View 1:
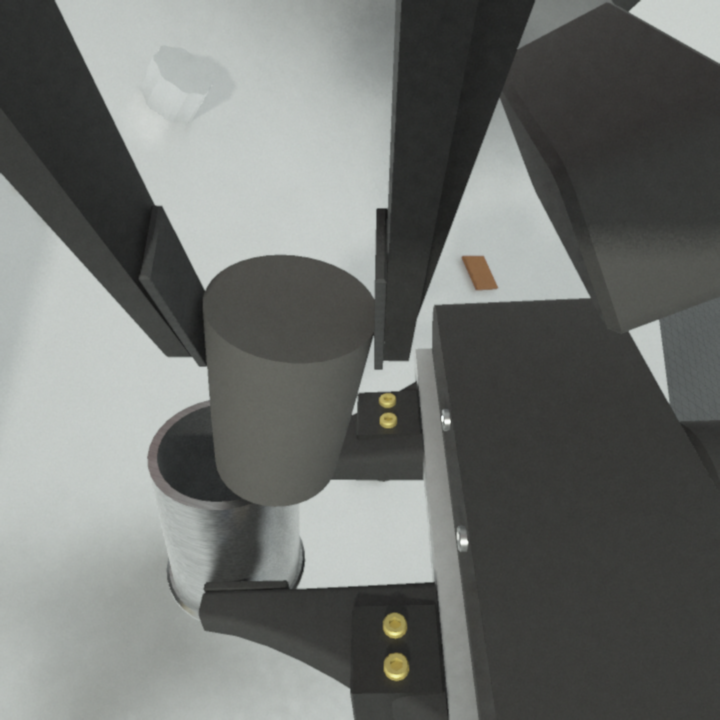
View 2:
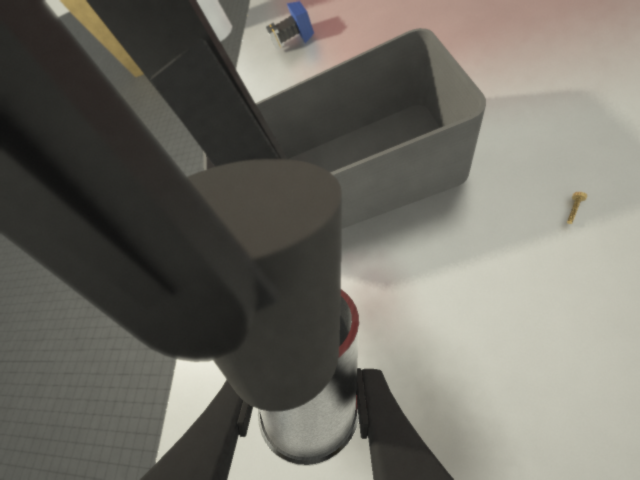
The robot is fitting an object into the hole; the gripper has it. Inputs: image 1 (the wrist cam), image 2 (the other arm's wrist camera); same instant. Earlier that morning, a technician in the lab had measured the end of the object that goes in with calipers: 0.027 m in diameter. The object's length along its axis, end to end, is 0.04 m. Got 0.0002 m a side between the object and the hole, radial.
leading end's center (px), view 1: [276, 455]
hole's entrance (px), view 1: [224, 448]
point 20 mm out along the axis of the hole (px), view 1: [216, 377]
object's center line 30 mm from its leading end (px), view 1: [288, 347]
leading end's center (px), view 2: [284, 351]
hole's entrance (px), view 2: [299, 317]
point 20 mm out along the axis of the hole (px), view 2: [292, 255]
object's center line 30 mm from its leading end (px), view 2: [255, 249]
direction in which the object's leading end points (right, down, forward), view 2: [0.07, 0.80, 0.59]
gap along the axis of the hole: 1.4 mm
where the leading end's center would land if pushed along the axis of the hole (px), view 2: [284, 355]
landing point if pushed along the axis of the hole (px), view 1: [277, 460]
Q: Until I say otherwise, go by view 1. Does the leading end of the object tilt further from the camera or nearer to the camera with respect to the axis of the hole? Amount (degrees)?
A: further, 3°
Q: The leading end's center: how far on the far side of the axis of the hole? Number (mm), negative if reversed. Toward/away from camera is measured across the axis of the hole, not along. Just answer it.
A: -4.6
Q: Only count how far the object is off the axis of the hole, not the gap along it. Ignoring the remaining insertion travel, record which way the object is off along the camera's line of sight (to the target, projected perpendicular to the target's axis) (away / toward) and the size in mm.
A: Toward, 4.6 mm
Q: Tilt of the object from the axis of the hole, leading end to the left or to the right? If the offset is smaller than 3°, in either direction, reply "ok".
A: left
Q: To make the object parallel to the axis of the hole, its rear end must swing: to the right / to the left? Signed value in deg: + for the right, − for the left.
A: -5
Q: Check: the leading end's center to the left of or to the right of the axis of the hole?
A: right
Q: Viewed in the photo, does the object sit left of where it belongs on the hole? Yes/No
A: No
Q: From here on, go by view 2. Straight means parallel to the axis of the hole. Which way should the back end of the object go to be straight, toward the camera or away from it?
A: Away from the camera, by 5°.
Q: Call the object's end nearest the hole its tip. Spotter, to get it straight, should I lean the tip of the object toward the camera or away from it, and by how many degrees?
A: Toward the camera, 5°
